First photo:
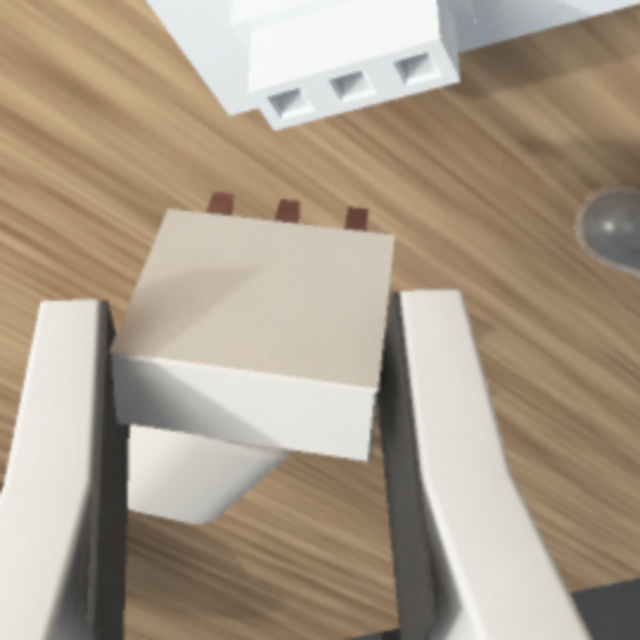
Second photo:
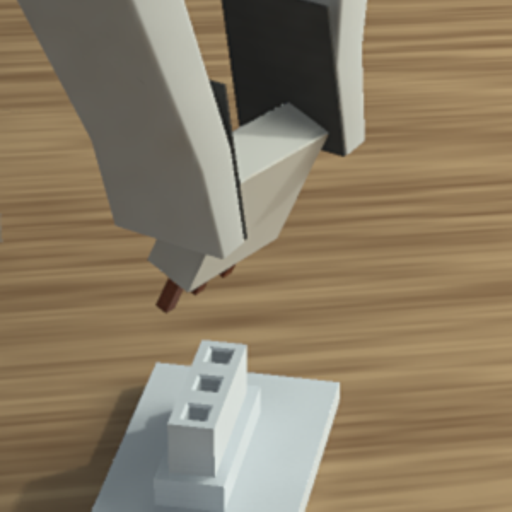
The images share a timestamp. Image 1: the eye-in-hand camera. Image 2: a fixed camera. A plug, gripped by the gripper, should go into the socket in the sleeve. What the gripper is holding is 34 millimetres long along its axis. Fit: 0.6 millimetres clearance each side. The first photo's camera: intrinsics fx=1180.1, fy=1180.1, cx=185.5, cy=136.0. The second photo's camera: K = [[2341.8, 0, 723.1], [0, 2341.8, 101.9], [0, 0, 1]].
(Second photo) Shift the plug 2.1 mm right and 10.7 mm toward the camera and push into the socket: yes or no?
No. Tilt the plug's tail end 20° left and 7° away from the camera, pivoting on its tip. Roll it 24° counterclockwise, as seen from its tail end. Then make that move, and guide it straight in.
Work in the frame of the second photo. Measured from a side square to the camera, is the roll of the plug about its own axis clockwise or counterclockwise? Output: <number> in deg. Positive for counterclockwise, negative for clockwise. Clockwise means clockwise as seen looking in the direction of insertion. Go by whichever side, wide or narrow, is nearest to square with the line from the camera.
-22
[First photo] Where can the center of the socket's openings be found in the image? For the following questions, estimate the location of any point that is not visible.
[352, 86]
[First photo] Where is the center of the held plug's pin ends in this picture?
[289, 208]
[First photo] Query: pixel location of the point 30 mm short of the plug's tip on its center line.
[247, 377]
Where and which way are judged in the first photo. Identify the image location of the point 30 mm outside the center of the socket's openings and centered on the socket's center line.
[356, 304]
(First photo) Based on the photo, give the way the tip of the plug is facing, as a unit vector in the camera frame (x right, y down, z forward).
[0.21, -0.49, 0.84]
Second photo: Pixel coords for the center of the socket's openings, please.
[208, 383]
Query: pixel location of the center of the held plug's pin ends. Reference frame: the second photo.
[194, 289]
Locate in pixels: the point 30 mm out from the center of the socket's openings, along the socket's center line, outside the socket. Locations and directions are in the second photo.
[206, 235]
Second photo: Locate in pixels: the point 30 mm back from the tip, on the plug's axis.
[256, 159]
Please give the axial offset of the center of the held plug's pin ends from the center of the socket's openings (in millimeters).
12.0 mm
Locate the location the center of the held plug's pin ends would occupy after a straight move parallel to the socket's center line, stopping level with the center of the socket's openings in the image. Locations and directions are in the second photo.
[194, 346]
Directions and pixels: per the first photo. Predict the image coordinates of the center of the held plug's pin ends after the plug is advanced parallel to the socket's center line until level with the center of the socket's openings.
[291, 130]
